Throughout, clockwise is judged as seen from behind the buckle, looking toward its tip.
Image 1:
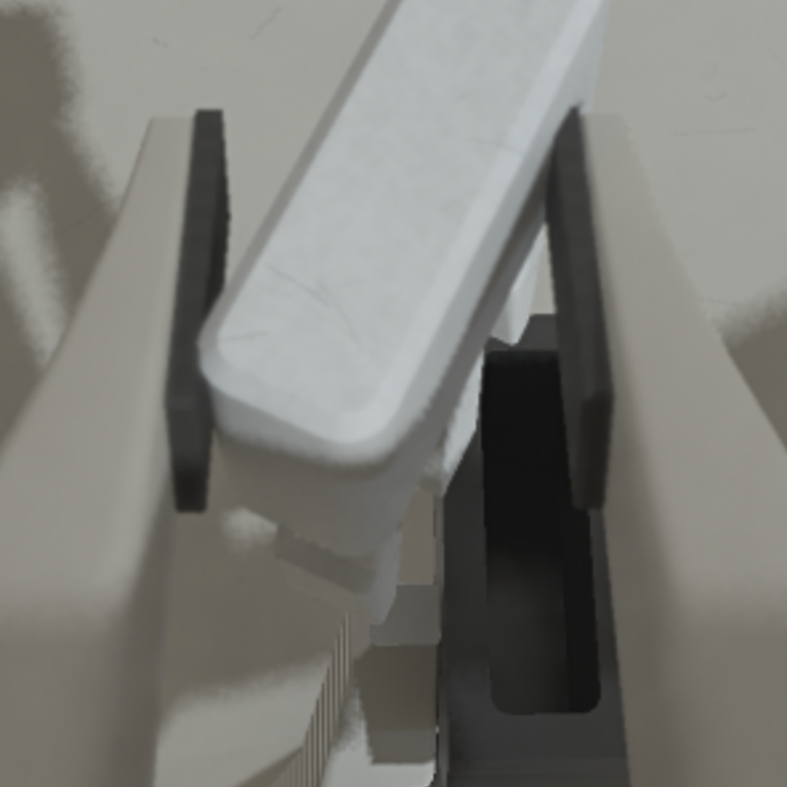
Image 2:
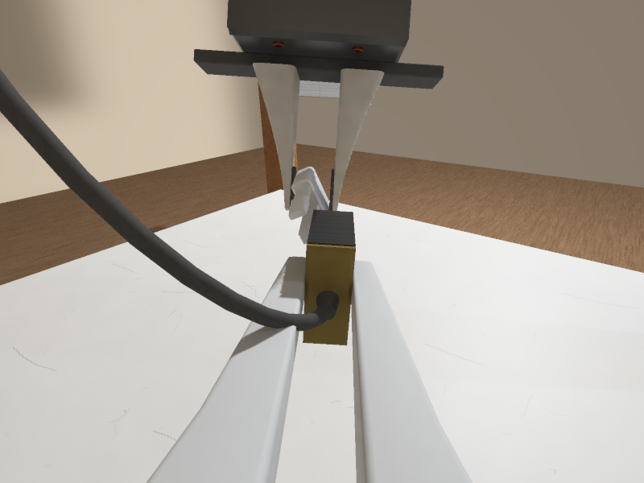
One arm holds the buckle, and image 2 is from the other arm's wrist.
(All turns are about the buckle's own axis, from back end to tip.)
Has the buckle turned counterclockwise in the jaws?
No
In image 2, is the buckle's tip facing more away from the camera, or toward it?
Toward
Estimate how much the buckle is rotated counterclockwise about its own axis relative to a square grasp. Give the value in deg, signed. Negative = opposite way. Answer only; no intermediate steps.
-26
